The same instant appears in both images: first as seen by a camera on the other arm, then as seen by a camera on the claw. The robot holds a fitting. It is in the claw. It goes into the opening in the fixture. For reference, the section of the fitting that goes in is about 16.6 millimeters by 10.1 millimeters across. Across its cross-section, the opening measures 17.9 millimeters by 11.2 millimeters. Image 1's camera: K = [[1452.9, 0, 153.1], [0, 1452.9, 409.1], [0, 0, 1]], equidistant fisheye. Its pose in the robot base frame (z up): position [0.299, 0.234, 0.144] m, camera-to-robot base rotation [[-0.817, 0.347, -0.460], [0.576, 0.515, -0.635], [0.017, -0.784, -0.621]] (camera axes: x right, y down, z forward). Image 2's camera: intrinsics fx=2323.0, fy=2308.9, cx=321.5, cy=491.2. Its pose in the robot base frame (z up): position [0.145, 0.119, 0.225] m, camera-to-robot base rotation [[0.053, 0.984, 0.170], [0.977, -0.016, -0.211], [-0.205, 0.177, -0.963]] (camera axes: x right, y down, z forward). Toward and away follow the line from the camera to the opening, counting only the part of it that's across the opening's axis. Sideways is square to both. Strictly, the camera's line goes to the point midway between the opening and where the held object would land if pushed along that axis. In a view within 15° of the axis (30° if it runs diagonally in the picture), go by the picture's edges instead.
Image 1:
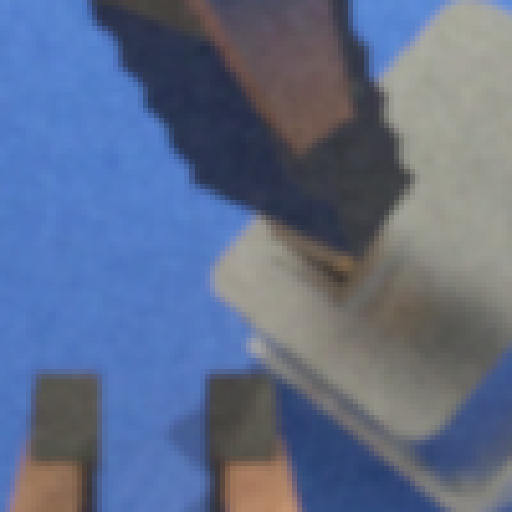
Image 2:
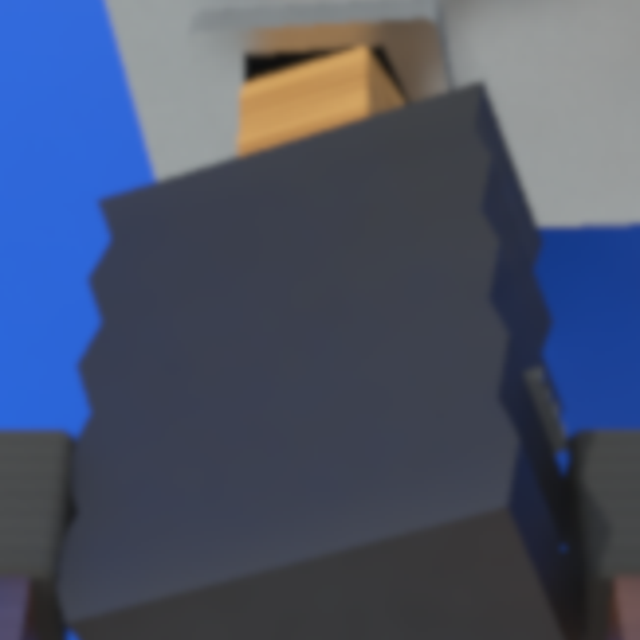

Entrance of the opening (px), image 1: (330, 239)
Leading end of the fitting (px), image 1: (327, 236)
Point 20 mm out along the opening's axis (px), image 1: (283, 179)
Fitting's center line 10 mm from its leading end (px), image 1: (313, 207)
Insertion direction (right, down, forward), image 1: [0.48, 0.41, 0.77]
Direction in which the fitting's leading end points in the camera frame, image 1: [0.33, 0.40, 0.86]
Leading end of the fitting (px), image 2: (322, 107)
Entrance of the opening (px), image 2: (323, 97)
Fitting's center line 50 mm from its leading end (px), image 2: (322, 456)
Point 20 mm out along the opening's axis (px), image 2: (294, 239)
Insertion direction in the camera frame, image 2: [0.13, -0.74, 0.66]
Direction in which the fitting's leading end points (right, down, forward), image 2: [0.00, -0.67, 0.75]
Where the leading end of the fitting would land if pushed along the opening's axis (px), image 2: (323, 98)
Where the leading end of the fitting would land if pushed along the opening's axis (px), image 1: (330, 240)
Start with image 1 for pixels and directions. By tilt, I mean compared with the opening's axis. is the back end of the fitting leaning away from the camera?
no
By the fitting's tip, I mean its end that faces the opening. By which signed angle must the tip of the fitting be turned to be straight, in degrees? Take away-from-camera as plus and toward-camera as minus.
-7°
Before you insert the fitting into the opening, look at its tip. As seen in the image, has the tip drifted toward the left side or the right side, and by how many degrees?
The left side, 7 degrees
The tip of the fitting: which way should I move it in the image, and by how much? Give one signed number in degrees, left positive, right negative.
-7°
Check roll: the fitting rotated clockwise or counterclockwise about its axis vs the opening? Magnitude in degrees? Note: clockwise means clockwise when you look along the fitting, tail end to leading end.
Counterclockwise, 11 deg
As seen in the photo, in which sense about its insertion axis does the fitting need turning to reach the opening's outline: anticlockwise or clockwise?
clockwise
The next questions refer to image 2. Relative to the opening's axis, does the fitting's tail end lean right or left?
Right
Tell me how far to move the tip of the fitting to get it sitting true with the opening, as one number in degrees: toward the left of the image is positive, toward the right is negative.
-6°
